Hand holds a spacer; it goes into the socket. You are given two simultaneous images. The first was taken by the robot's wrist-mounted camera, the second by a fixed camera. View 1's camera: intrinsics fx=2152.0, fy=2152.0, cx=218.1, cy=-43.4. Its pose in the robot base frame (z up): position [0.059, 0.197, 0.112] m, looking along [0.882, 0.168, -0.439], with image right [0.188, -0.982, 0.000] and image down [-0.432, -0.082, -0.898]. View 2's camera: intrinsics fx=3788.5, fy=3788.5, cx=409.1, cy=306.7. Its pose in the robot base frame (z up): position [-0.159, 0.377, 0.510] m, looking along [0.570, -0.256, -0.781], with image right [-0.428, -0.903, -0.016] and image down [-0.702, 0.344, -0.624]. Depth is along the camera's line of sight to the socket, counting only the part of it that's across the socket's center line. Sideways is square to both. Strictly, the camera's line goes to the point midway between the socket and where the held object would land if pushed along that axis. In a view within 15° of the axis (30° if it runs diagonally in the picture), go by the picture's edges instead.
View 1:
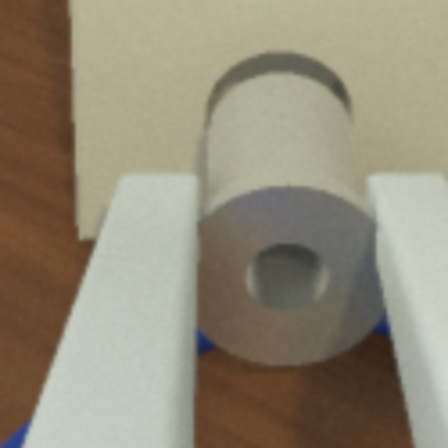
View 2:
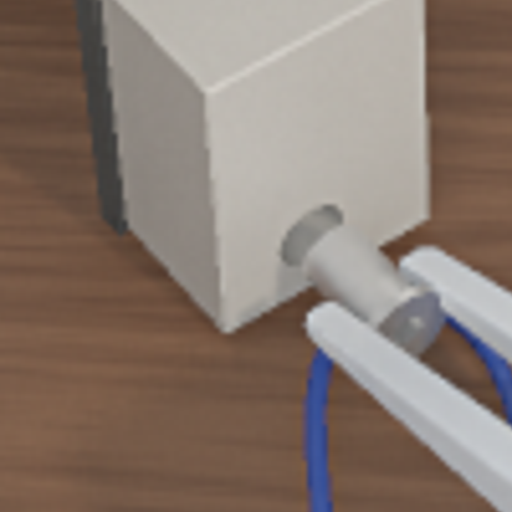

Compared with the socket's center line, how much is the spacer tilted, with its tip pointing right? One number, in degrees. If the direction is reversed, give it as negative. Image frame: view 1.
0

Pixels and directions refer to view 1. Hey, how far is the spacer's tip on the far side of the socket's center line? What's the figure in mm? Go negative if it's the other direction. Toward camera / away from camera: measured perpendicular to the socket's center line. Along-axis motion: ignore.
-1.9
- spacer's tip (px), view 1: (279, 136)
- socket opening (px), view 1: (279, 116)
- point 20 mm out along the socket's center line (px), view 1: (285, 242)
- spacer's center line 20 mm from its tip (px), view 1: (286, 268)
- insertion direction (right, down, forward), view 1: [0.00, -0.44, 0.90]
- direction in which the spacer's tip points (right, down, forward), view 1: [0.00, -0.44, 0.90]
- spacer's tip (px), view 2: (332, 253)
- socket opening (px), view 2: (311, 235)
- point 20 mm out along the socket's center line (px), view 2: (380, 309)
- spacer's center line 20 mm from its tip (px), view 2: (402, 327)
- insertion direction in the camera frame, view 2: [-0.59, -0.62, 0.51]
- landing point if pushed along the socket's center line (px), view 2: (310, 229)
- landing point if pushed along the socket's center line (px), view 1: (277, 98)
